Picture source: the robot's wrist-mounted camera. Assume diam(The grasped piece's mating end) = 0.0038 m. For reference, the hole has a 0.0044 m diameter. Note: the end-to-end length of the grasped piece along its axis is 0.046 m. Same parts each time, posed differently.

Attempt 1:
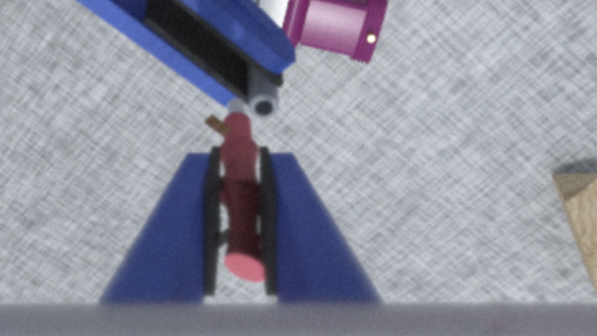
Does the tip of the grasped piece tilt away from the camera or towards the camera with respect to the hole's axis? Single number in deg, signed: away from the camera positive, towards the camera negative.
0

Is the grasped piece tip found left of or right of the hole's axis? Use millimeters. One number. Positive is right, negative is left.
-6.3

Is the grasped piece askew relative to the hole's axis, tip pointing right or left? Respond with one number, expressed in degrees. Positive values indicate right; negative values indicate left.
-2

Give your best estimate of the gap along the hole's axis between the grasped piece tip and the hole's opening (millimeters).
2.1 mm

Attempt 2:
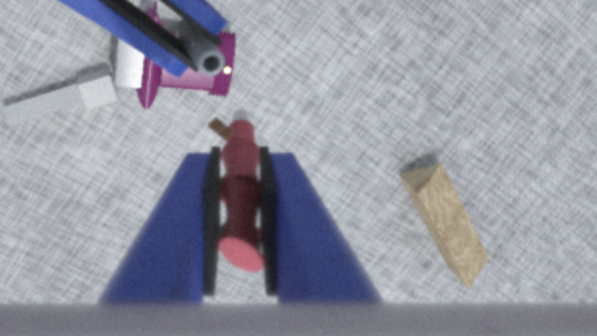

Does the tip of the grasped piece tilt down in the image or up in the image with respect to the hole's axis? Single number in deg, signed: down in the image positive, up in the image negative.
0

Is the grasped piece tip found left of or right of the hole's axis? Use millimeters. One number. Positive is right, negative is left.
+1.0

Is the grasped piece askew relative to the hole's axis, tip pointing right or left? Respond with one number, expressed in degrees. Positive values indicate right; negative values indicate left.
+18

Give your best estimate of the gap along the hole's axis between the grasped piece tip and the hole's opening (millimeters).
19.9 mm

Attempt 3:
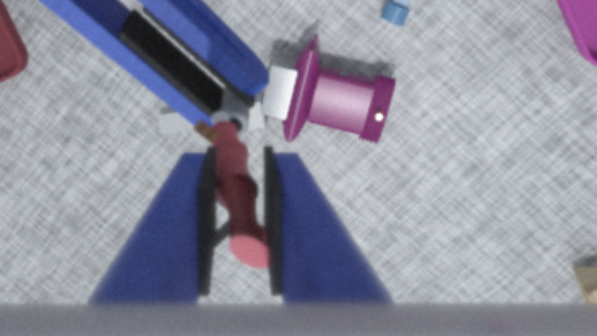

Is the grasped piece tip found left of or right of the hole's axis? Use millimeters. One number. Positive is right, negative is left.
-3.2

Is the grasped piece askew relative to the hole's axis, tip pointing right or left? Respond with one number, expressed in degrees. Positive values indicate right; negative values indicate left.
-11

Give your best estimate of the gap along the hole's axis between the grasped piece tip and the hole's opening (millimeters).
1.5 mm

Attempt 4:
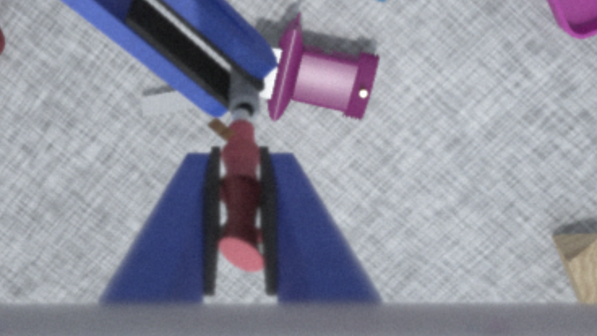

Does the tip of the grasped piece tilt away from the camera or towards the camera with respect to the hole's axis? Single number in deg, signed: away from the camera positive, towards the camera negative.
0

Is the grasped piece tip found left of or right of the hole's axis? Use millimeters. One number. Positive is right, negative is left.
-0.9

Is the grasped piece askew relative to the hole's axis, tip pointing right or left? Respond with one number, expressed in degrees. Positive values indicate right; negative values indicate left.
0

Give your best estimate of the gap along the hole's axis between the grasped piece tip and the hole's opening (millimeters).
0.7 mm

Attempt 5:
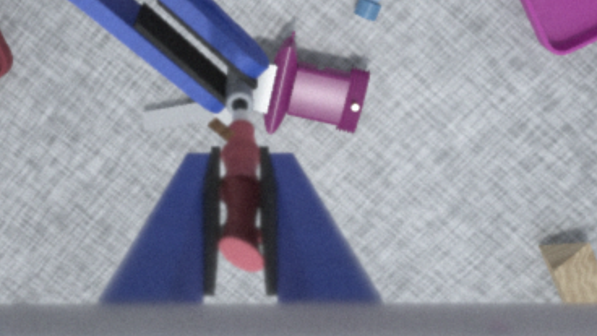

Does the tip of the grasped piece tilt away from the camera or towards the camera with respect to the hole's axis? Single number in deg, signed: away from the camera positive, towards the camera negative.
-2

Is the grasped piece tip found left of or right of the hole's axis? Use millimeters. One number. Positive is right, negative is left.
+0.2

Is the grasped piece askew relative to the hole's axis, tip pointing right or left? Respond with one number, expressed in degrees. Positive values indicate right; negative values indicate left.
0

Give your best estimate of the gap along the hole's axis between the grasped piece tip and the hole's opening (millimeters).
18.6 mm

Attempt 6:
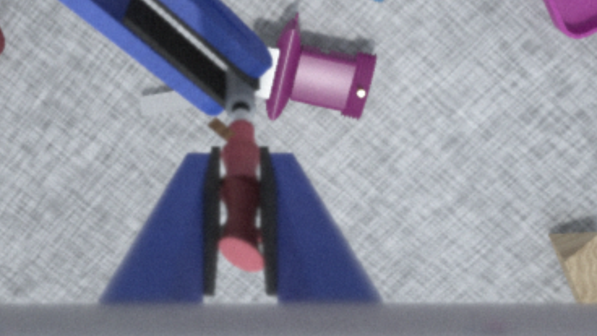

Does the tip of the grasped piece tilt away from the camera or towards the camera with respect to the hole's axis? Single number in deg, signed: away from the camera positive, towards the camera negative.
0

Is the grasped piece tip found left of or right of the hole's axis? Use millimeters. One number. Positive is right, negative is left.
0.0

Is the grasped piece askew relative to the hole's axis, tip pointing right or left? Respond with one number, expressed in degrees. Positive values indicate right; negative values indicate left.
0

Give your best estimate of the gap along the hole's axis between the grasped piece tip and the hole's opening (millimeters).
3.1 mm
